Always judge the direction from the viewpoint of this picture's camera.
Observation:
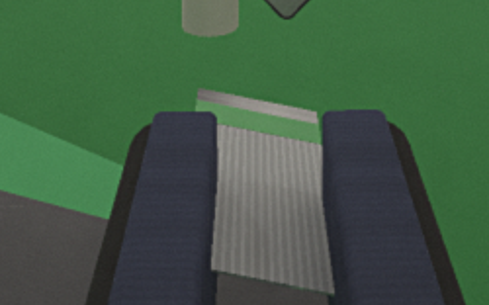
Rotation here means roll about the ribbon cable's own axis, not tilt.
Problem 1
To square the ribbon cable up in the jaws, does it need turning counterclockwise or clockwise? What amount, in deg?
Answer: counterclockwise, 12 deg
